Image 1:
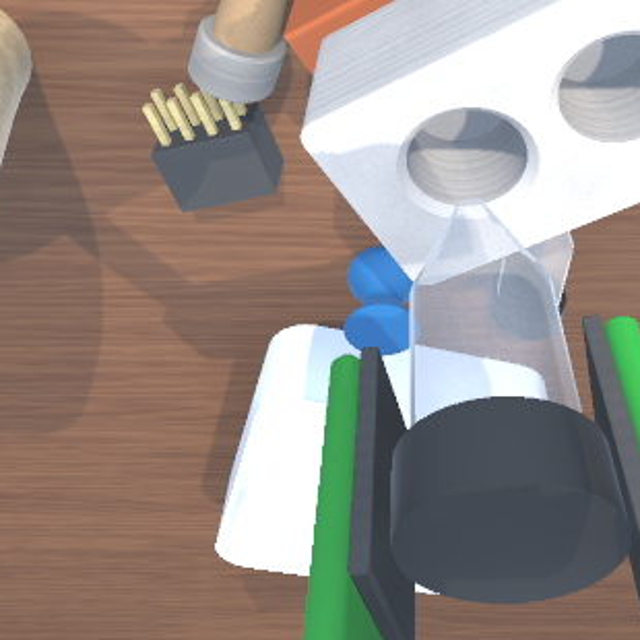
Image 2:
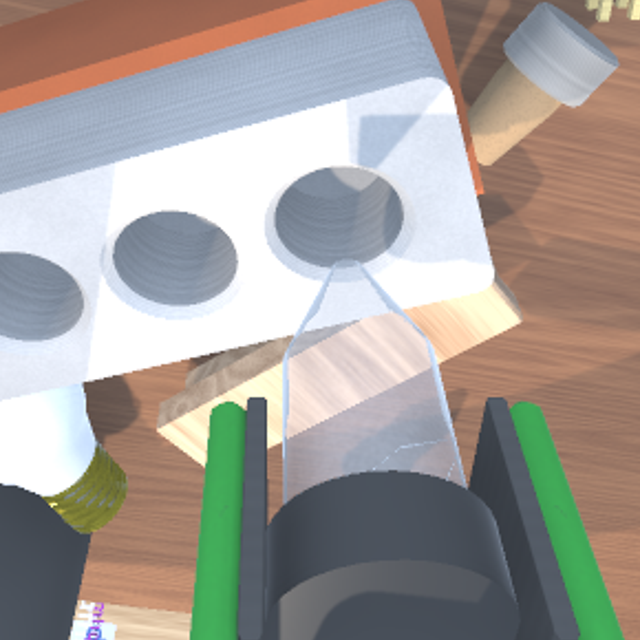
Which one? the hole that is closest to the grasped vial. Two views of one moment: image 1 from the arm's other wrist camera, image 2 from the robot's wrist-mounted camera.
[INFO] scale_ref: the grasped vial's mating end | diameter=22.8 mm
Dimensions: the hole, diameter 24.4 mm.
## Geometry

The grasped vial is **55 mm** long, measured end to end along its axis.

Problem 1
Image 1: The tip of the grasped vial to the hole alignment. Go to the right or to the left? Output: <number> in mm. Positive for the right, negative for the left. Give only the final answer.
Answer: 0.4
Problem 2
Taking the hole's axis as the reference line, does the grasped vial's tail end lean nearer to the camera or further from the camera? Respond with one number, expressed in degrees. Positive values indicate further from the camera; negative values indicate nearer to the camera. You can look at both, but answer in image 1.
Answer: 0
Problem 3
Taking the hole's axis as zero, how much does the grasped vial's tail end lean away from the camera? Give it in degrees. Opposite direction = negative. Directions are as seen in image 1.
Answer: 0
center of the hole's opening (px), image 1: (467, 166)
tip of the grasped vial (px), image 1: (471, 209)
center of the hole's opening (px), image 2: (339, 226)
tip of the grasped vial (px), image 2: (347, 271)
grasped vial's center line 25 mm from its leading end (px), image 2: (362, 393)
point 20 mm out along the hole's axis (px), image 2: (348, 305)
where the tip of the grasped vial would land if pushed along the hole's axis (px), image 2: (341, 226)
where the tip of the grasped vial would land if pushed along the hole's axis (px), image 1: (465, 166)
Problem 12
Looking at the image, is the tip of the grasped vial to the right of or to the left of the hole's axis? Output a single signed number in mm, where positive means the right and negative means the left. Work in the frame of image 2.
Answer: 0.4
